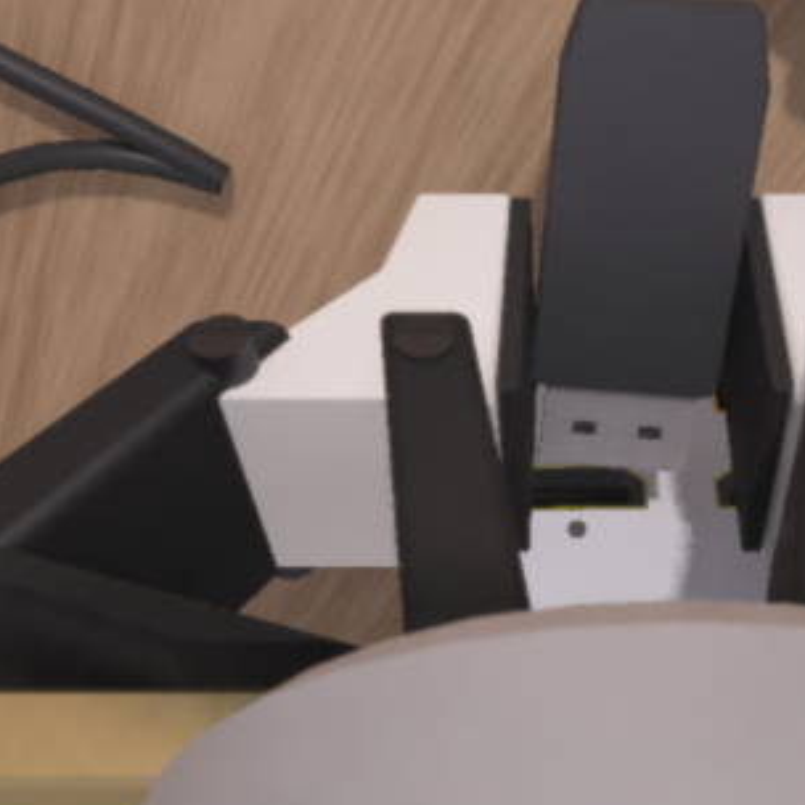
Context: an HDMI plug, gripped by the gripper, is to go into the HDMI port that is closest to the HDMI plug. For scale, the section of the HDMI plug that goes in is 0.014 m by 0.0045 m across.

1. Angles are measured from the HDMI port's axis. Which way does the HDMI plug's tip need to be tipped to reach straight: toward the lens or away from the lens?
Away from the lens, by 19.7°.

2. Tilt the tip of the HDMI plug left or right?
Right

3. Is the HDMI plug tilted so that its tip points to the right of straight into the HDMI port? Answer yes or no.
no

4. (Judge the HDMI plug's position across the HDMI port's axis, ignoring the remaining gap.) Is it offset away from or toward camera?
Toward

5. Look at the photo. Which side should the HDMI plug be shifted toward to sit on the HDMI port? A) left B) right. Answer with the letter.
A

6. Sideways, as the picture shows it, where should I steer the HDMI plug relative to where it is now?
Further left
